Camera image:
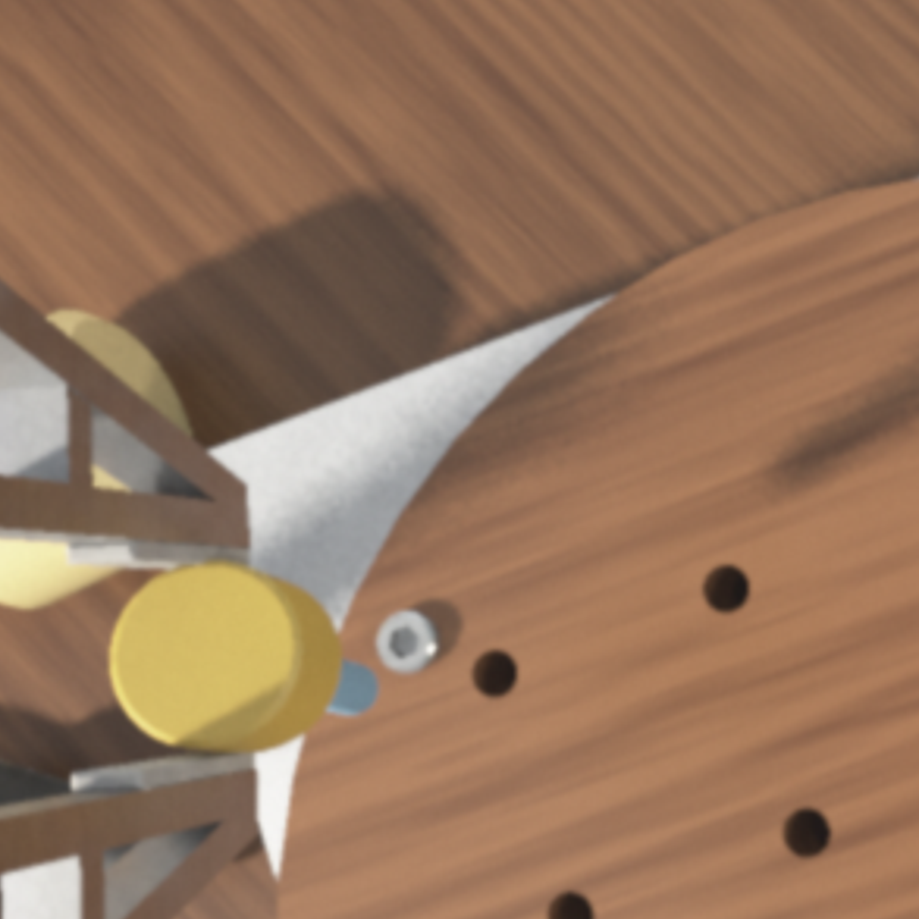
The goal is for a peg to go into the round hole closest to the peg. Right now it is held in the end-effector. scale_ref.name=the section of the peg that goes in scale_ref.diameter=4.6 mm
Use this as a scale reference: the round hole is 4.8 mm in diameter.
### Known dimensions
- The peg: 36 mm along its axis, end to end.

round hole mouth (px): (494, 673)
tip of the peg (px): (353, 689)
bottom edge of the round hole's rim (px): (494, 698)
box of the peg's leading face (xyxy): [327, 663, 379, 715]
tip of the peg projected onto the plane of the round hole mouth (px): (461, 685)
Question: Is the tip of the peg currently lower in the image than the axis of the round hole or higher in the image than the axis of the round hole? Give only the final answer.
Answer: lower
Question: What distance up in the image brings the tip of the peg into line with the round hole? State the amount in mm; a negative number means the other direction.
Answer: 1.1
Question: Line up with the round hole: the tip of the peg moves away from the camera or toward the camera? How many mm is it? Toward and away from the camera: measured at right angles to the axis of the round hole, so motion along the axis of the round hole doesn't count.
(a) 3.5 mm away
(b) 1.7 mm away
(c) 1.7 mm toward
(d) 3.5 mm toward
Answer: d
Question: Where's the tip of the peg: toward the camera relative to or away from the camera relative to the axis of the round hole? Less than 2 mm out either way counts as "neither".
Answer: away
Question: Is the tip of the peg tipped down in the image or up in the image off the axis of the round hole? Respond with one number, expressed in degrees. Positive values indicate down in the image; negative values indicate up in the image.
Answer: 4.9
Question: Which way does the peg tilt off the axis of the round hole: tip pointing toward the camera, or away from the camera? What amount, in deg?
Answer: 9.8 deg away
